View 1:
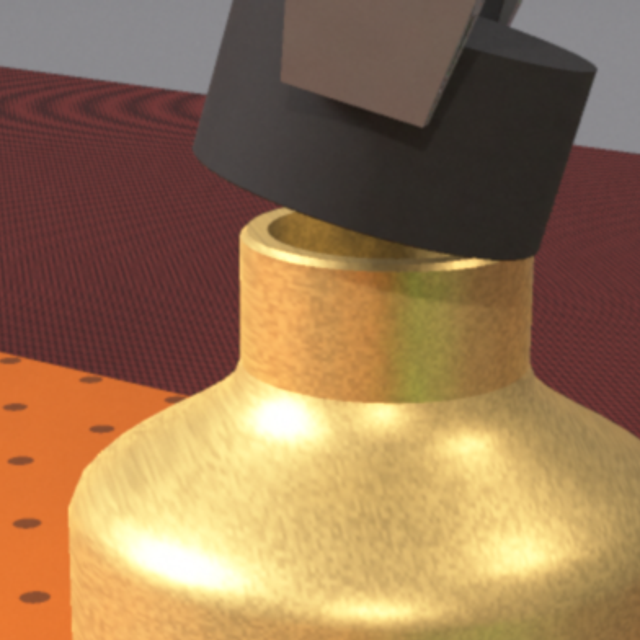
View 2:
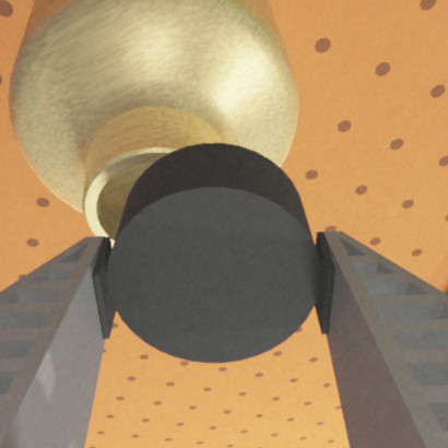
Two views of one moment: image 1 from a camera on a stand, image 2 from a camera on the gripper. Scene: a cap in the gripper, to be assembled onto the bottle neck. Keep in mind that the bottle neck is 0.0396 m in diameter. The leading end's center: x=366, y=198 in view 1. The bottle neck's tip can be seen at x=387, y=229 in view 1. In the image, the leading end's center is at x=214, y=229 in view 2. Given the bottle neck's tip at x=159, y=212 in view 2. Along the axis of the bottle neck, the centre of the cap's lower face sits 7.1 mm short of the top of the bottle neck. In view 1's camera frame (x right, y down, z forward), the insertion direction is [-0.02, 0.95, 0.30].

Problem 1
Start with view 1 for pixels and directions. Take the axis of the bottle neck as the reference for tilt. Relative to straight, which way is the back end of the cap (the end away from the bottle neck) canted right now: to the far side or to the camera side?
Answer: Far side
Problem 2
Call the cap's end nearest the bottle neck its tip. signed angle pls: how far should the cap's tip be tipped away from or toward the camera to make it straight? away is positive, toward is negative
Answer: +2°
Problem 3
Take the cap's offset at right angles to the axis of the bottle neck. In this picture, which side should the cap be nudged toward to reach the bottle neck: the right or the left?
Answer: It should be nudged toward the right.
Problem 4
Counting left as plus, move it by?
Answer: -2.8 mm
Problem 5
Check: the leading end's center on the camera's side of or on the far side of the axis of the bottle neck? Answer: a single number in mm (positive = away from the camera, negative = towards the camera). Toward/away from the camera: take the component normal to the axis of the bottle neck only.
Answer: -13.3
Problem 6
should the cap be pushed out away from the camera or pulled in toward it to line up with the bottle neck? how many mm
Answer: pushed out away from the camera, 13.3 mm
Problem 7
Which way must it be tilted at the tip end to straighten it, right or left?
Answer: right
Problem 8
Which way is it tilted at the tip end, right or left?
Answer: left
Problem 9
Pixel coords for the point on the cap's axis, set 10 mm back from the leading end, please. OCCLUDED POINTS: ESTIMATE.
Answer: x=388, y=124
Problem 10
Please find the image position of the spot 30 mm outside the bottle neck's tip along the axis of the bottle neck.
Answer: x=391, y=5
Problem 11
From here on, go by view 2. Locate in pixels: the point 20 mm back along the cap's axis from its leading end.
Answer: x=214, y=273
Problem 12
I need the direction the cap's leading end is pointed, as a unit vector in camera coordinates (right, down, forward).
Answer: [0.00, -0.54, 0.84]
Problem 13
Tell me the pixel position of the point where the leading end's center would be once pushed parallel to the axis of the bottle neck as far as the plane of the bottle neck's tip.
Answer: x=211, y=210
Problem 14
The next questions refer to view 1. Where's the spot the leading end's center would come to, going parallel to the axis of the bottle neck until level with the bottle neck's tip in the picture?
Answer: x=365, y=253
